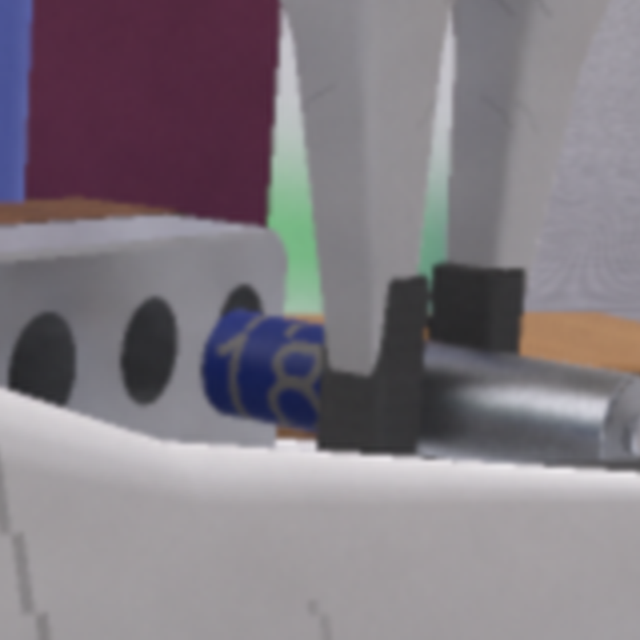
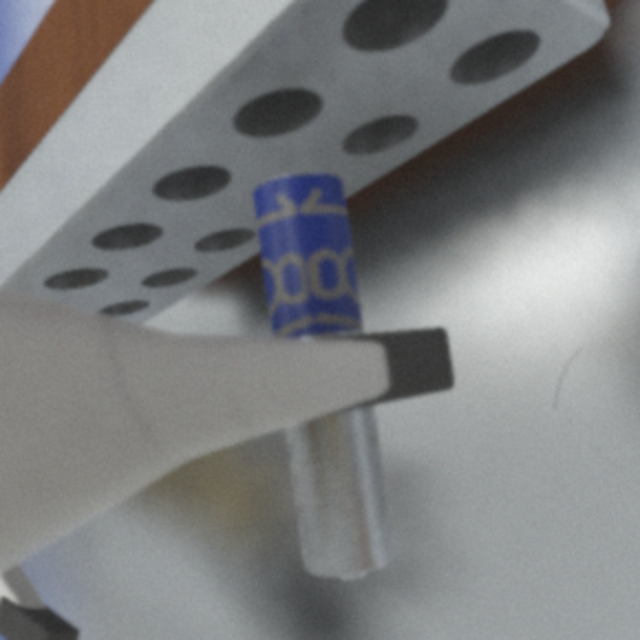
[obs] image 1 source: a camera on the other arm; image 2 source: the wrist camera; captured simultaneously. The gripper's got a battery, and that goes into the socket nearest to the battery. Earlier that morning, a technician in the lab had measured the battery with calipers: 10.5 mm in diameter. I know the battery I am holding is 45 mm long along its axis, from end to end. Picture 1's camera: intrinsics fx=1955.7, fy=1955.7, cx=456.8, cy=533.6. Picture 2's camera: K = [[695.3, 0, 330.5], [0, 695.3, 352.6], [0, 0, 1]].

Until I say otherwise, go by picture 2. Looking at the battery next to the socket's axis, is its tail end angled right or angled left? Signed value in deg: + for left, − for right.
7
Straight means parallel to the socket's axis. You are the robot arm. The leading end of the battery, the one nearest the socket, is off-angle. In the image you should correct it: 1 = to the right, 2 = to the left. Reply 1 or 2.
2
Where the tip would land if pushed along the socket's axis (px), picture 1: x=151, y=349
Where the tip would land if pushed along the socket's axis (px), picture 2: x=278, y=113
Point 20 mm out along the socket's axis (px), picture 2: x=321, y=274
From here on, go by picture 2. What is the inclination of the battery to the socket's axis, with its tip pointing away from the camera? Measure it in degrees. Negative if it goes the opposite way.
-6
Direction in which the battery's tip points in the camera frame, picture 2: [-0.14, -0.99, 0.03]
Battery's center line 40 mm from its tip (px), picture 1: x=590, y=426
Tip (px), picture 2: x=297, y=185
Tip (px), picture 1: x=231, y=362
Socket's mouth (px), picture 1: x=150, y=351
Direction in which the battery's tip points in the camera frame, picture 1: [-0.85, -0.19, 0.49]
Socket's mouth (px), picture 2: x=278, y=114
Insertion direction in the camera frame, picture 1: [-0.92, -0.17, 0.35]
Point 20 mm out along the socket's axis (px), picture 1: x=329, y=379
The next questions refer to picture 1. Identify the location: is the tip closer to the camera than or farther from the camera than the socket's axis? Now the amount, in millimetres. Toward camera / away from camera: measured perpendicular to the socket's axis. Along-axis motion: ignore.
Farther, 0.1 mm
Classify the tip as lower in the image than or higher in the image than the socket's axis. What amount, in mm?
Higher, 0.2 mm
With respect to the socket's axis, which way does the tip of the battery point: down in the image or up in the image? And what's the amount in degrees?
Up, 1 deg
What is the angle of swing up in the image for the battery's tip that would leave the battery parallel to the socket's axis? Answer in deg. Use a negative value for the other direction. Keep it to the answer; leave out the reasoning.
-1
